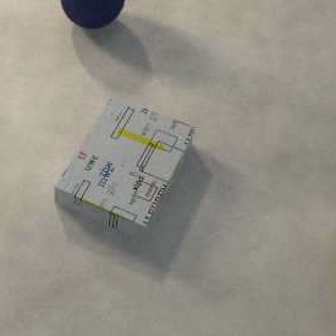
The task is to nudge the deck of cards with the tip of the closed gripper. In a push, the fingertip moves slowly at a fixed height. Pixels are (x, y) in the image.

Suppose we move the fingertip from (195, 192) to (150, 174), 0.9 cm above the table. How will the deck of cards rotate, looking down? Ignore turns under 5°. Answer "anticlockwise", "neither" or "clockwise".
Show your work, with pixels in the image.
In the image, it goes mostly left.
The center of mass is at (126, 164).
The push's line passes through the center of mass.
Pushing left, through the center of mass, slides it with almost no turn.
Answer: neither
